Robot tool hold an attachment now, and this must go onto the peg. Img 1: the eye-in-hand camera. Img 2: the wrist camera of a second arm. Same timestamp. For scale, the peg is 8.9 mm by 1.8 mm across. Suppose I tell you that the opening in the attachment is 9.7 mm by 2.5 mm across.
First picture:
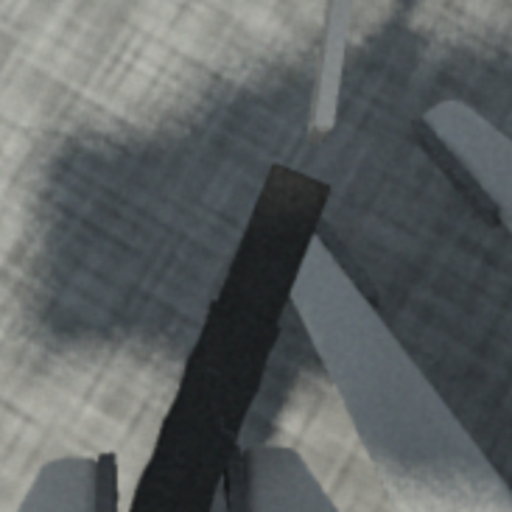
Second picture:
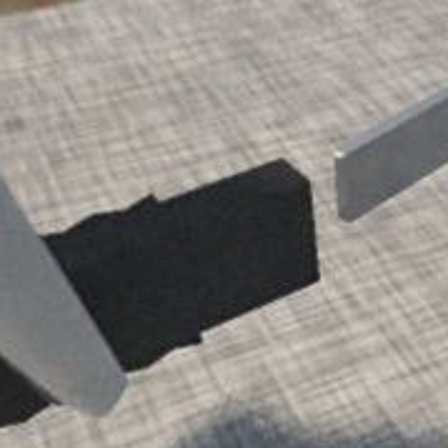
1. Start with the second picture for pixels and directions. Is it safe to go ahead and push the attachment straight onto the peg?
No. Swing the attachment's tail end 8° toward the bottom of the picture and 10° to the near side, pivoting on its leading end. Move the attachment 0.9 mm toward the top of the picture and 2.5 mm to the near side. Then guide it straight on.
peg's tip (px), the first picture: [318, 138]
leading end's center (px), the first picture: [297, 183]
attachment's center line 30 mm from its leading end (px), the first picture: [181, 472]
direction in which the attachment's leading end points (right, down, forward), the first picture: [0.38, -0.90, 0.22]
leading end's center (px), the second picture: [302, 219]
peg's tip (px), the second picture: [338, 188]
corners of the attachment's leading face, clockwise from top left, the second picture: [282, 155], [312, 179], [322, 282], [293, 255]
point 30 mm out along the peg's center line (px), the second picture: [99, 327]
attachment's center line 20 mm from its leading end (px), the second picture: [123, 291]
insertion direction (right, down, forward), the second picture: [0.63, -0.42, 0.65]
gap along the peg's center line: 4.4 mm
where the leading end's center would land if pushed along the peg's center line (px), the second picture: [331, 202]
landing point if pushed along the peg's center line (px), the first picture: [303, 141]
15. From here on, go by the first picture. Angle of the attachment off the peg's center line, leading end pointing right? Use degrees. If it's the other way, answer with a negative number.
+13
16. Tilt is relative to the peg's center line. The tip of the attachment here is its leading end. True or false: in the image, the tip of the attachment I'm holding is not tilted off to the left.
True
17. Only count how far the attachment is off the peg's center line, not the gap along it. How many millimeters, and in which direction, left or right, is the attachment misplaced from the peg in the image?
1.4 mm, left
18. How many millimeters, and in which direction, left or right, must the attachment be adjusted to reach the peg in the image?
1.4 mm, right
